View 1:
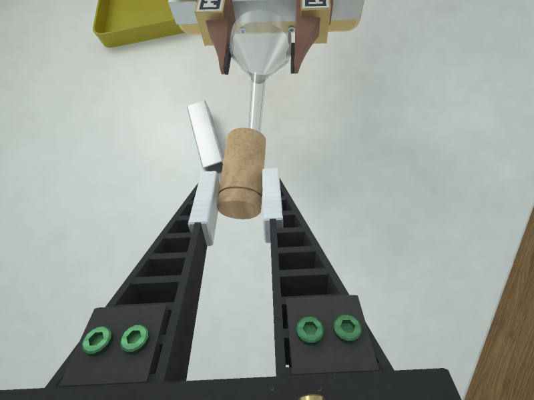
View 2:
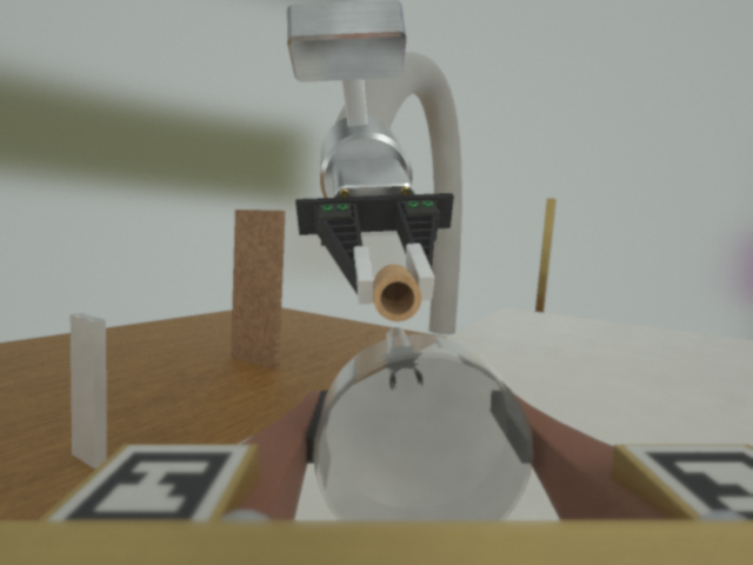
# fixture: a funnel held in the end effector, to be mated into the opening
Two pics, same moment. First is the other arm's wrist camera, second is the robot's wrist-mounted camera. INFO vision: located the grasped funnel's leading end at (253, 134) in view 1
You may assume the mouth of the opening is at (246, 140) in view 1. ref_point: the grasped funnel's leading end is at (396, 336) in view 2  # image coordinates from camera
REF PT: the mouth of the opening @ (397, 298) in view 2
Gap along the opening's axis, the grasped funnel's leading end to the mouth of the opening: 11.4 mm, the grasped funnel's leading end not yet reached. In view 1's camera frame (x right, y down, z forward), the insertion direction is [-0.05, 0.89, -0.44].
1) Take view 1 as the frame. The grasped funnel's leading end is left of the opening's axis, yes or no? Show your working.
Tip at (253, 134), opening at (246, 140)
Gap along the axis ≈ 11.4 mm
Pushed straight in, it lands at (251, 153)
Its miss has a component of 6.7 px right
Scale that way ≈ 2.23 px/mm
Offset = 6.7 / 2.23 = 3.0 mm
Answer: No

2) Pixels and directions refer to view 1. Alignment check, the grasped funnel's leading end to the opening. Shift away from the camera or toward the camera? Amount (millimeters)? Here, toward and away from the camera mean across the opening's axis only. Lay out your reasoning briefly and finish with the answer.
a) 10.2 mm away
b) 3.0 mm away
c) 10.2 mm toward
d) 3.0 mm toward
Tip at (253, 134), opening at (246, 140)
Gap along the axis ≈ 11.4 mm
Pushed straight in, it lands at (251, 153)
Its miss has a component of 12.9 px away from the camera
Scale that way ≈ 1.26 px/mm
Offset = 12.9 / 1.26 = 10.2 mm
Answer: c
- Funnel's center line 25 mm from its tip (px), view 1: (256, 95)
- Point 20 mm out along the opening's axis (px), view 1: (250, 105)
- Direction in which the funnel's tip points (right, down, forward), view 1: [-0.04, 0.90, -0.44]
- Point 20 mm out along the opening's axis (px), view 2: (401, 311)
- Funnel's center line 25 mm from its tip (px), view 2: (402, 363)
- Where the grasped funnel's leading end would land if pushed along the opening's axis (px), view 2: (394, 327)
